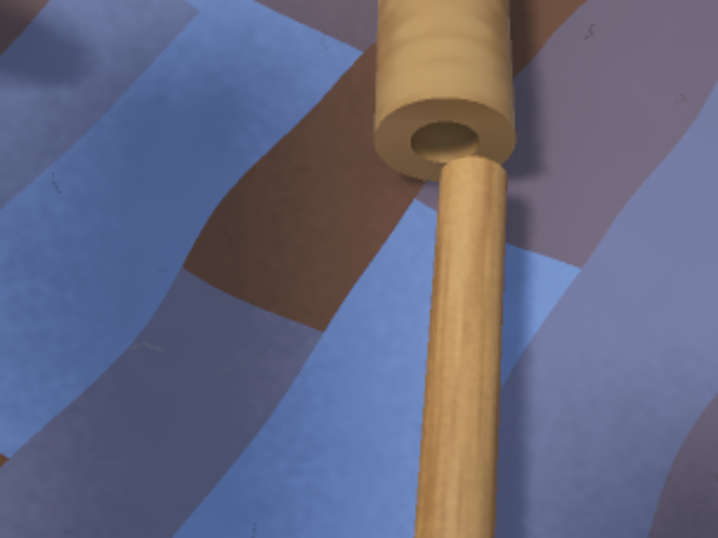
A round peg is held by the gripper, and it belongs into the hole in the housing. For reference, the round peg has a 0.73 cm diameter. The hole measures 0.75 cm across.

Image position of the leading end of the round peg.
(474, 168)
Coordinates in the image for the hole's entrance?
(445, 142)
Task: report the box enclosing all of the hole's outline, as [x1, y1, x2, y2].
[410, 121, 479, 162]
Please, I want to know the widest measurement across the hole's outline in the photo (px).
69 px
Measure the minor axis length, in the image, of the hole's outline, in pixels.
41 px
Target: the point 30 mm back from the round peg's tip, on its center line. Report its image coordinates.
(459, 436)
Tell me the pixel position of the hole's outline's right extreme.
(479, 142)
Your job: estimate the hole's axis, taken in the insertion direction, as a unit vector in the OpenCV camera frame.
[-0.01, -0.91, 0.42]
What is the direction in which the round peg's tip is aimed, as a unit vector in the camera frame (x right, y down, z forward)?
[0.06, -0.91, 0.42]
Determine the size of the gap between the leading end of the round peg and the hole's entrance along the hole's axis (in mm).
2.7 mm
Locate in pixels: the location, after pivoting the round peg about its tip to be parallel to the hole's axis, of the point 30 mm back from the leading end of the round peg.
(481, 436)
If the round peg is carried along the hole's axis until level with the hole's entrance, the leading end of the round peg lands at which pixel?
(473, 148)
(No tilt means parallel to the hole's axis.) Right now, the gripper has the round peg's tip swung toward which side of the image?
Right
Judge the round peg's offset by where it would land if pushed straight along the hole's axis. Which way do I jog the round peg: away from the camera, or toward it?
toward
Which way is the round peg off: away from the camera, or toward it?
away
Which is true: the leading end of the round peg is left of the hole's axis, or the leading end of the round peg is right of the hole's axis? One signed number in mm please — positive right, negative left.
3.1
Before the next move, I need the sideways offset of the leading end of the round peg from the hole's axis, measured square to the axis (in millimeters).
3.3 mm
